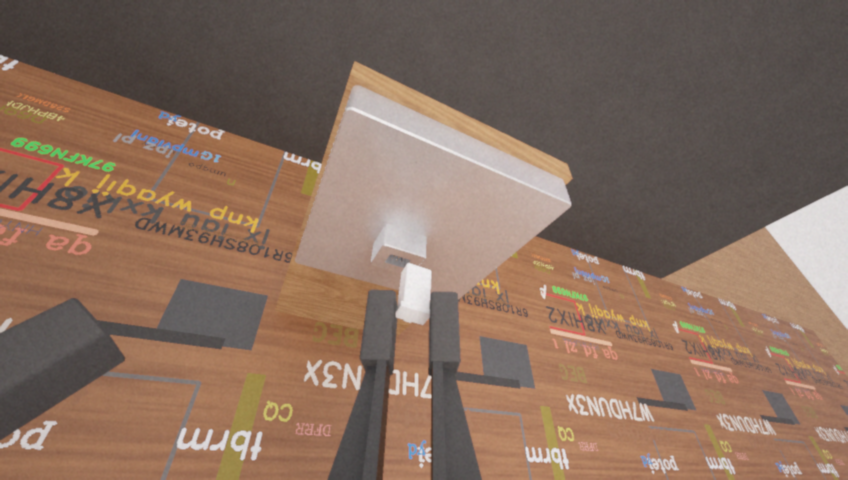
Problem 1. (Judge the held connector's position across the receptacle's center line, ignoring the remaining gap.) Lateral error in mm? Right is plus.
8.7 mm
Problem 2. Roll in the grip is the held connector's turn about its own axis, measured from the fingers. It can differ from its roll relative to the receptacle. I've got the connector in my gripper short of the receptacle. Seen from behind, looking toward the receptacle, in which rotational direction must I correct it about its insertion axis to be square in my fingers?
Counter-clockwise
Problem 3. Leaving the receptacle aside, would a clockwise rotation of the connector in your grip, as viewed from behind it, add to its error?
Yes
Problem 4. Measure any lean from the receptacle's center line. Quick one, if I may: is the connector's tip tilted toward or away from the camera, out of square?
Away
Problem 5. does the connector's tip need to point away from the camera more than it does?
no
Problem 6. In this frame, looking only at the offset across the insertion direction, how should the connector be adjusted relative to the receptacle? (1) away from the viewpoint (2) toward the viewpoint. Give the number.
1
